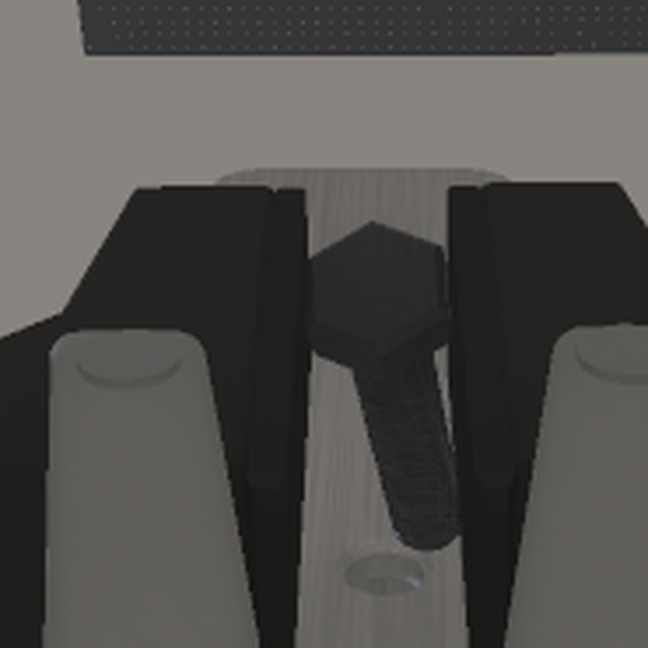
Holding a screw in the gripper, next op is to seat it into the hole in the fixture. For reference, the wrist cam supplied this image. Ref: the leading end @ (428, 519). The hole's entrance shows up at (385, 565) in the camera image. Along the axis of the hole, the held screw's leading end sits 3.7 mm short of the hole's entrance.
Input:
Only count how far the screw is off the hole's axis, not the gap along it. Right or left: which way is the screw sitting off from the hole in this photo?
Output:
right

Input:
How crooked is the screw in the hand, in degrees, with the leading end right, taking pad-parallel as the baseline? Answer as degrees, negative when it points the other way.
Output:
7

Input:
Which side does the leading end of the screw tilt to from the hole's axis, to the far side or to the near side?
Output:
Far side

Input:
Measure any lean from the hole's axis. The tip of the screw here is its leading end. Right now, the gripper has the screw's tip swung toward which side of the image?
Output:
Right

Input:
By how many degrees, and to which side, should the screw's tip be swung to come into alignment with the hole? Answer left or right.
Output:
6 degrees, left
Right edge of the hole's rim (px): (423, 565)
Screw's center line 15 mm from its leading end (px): (403, 412)
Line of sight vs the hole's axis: 55°
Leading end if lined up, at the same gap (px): (384, 520)
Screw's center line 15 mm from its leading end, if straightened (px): (428, 322)
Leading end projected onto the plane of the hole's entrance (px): (428, 565)
